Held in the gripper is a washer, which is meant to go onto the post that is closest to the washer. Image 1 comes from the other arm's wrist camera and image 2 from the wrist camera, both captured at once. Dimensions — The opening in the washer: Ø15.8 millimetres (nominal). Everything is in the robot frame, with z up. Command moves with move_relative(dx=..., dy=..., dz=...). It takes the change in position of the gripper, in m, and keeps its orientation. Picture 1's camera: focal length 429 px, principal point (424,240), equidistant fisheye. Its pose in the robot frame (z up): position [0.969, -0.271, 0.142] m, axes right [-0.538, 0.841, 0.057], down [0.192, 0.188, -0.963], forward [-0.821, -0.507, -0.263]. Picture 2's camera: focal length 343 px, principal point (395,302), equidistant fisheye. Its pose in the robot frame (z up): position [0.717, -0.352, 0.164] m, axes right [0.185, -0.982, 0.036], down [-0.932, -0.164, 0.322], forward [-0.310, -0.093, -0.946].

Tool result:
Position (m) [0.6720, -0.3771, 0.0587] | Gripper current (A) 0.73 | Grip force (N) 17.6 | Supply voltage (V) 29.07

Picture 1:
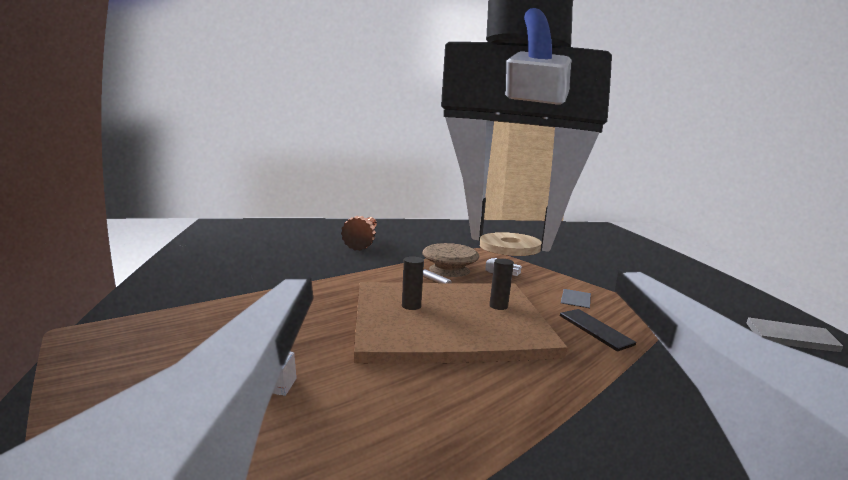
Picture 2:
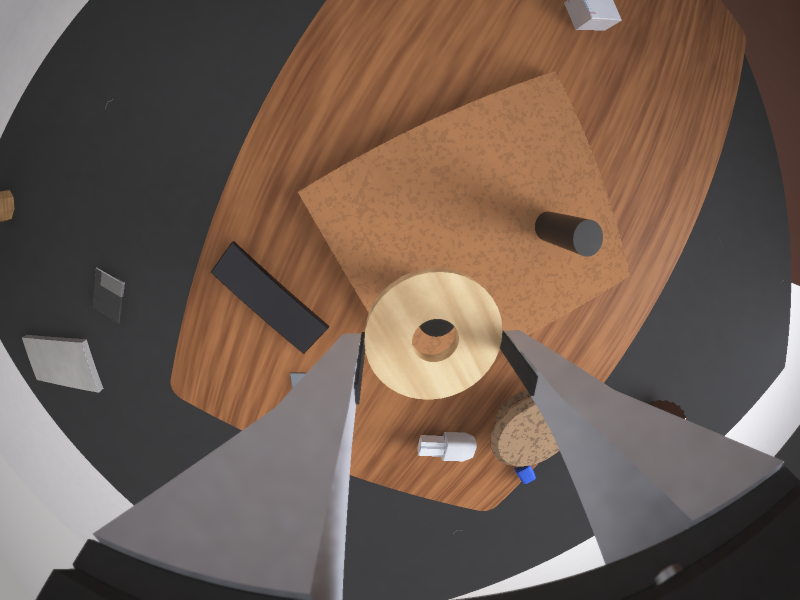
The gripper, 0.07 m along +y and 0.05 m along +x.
move_relative(dx=0.0500, dy=0.0700, dz=0.0000)

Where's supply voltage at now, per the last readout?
29.07 V
